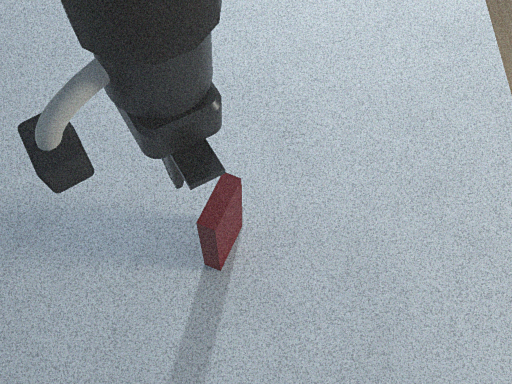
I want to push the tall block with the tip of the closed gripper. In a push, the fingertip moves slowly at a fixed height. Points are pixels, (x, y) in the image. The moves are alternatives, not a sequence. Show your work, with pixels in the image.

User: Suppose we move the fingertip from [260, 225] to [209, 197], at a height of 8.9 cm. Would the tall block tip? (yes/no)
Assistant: Center of mass: [221, 224]
The push is 8.9 cm up, and the edge of the base is 0.8 cm past the center of mass.
Tipping takes table friction over about 0.1, and most tables have more.
Answer: yes

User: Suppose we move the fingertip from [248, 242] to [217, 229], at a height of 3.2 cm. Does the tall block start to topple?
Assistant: Center of mass: [221, 224]
The push is 3.2 cm up, and the edge of the base is 0.8 cm past the center of mass.
Tipping takes table friction over about 0.2, and most tables have more.
Answer: Yes
